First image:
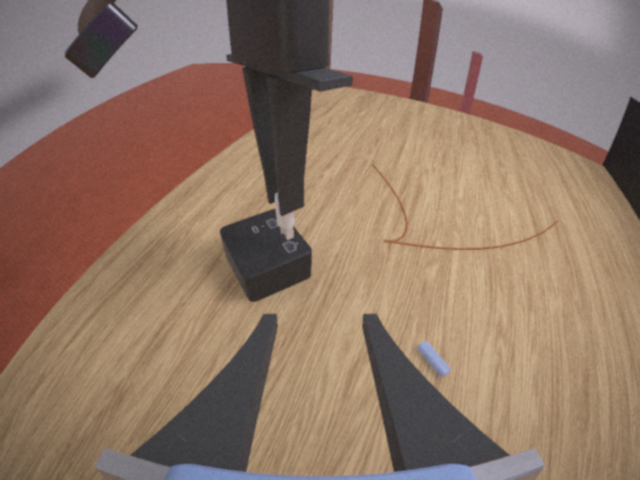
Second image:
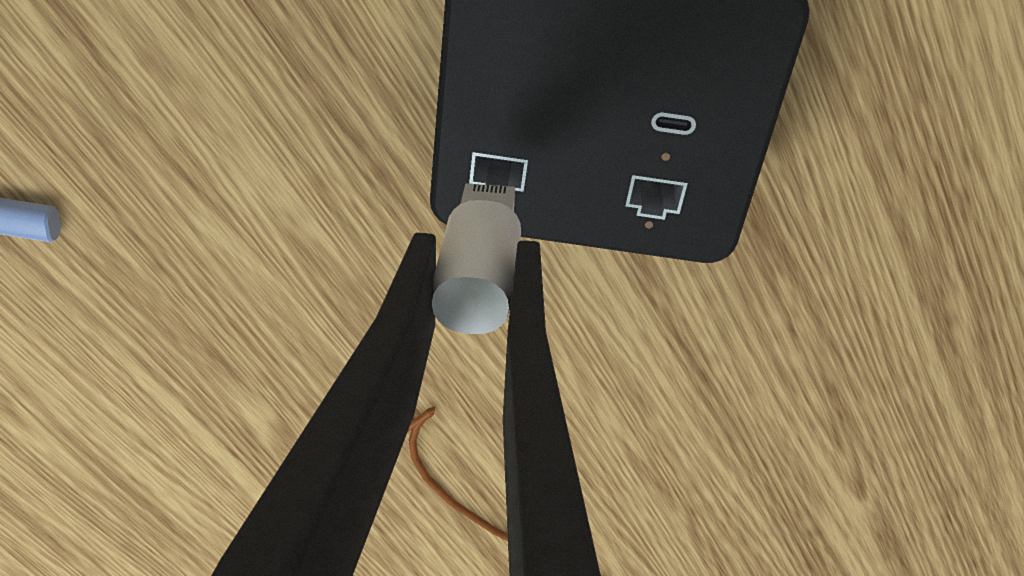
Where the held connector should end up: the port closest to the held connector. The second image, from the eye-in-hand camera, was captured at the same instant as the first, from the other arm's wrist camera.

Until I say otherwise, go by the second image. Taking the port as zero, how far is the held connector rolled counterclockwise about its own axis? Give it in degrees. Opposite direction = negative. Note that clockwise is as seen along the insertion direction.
4

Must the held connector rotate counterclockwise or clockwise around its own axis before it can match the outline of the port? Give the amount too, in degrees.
Clockwise, 4°

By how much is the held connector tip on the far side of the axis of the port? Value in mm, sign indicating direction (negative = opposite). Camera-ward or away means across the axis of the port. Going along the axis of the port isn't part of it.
-2

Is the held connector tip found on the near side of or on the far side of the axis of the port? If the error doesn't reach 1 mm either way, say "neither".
Near side

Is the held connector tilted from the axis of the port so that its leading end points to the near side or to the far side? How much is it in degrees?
Far side, 2°

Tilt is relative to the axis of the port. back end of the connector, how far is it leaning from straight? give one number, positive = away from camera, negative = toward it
-2°

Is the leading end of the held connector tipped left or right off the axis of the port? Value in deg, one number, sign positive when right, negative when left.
0

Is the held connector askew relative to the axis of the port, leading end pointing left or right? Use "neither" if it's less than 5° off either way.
neither
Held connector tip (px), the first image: (287, 235)
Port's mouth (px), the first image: (289, 246)
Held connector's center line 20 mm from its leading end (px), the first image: (285, 218)
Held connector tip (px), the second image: (489, 197)
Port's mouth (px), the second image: (498, 172)
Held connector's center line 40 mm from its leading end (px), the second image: (473, 290)
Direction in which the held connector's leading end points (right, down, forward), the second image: [0.06, -0.54, 0.84]
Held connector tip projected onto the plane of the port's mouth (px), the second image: (496, 165)
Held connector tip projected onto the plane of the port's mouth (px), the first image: (288, 247)

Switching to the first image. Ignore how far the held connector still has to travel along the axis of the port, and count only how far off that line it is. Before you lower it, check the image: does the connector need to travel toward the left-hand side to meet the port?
No

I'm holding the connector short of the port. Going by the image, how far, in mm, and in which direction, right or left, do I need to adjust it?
1 mm, right
